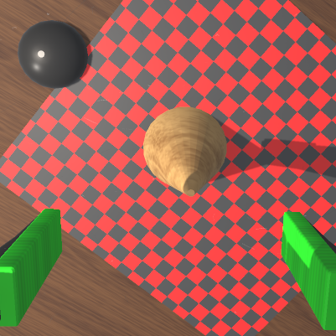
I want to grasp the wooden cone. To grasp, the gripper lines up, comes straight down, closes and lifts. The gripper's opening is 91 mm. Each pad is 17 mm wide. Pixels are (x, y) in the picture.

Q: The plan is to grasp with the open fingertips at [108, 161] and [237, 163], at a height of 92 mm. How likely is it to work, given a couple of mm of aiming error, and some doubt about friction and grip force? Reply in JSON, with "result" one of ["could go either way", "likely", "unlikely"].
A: {"result": "could go either way"}
